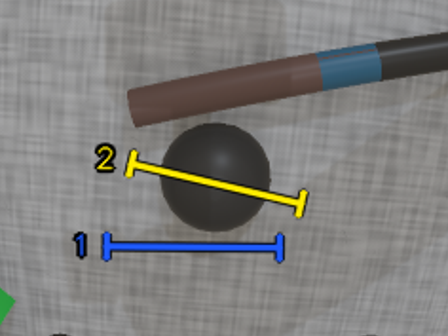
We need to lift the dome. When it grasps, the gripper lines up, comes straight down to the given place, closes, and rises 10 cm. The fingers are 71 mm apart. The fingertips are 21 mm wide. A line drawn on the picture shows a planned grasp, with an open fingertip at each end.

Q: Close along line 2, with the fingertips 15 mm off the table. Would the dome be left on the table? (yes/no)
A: yes
